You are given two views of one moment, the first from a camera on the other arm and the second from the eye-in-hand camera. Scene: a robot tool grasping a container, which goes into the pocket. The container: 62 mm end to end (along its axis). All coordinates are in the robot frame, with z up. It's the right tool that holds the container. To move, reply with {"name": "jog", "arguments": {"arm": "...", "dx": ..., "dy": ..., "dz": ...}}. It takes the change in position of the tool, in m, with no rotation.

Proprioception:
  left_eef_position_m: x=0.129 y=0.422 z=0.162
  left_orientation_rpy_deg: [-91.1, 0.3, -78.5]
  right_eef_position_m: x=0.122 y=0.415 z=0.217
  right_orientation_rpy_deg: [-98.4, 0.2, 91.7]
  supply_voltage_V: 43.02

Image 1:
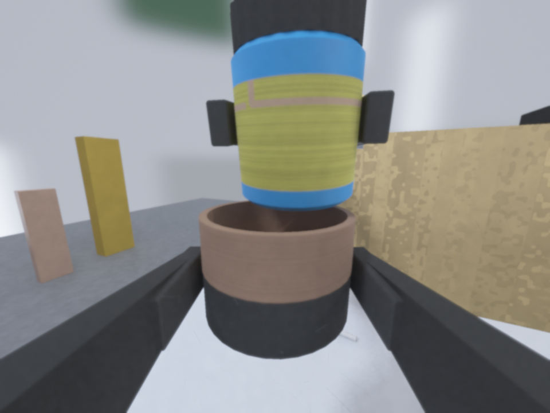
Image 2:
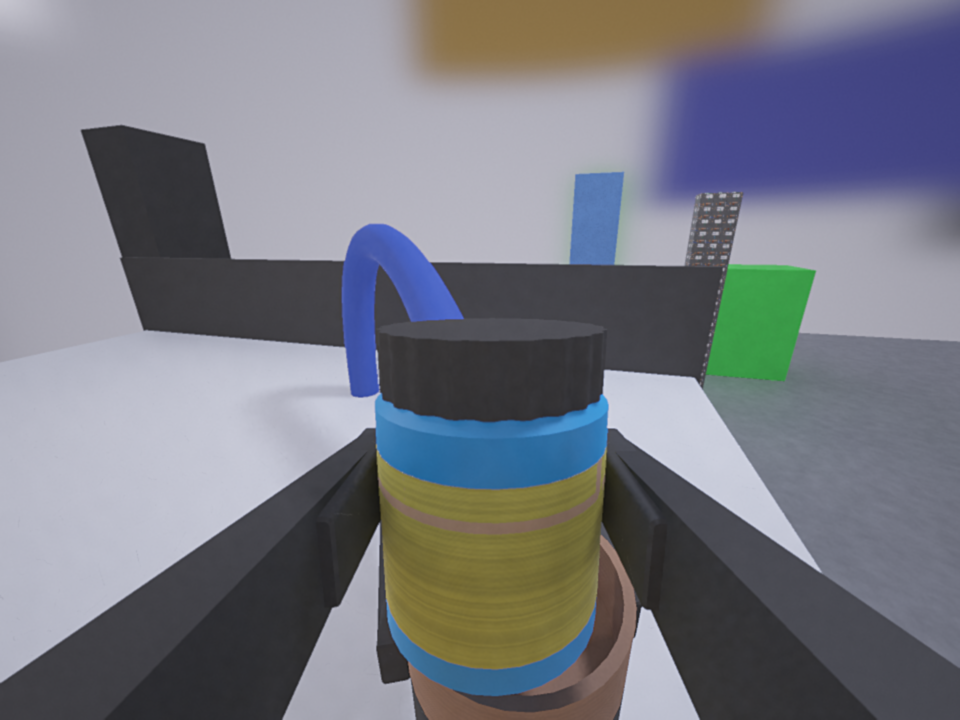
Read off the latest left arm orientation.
[-91.1, 0.3, -78.5]
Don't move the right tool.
{"name": "jog", "arguments": {"arm": "right", "dx": 0.000, "dy": 0.000, "dz": 0.000}}
